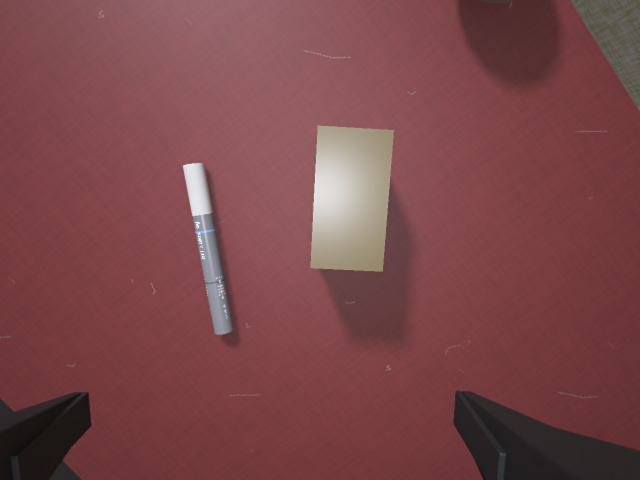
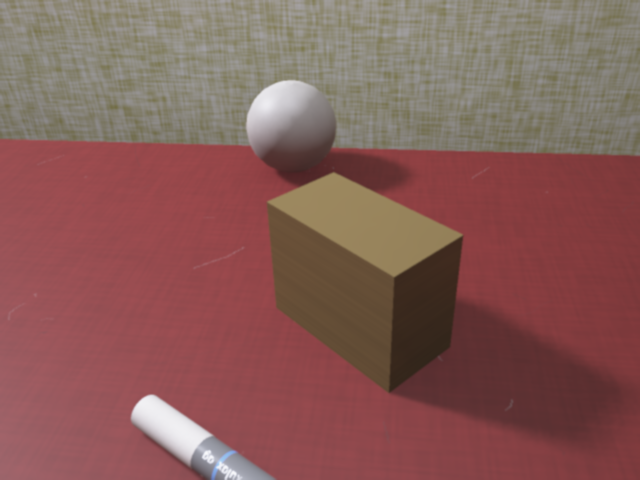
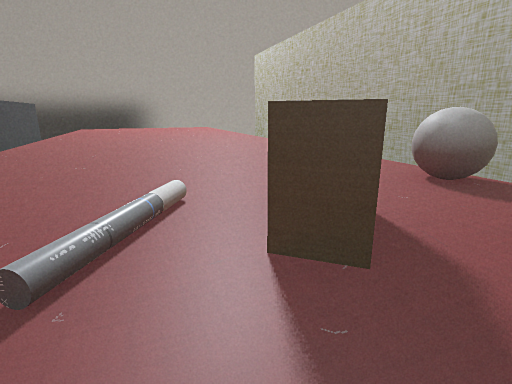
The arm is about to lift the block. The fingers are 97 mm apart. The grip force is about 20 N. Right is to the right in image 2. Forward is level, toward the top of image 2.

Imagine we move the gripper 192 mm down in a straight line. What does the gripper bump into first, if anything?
The block
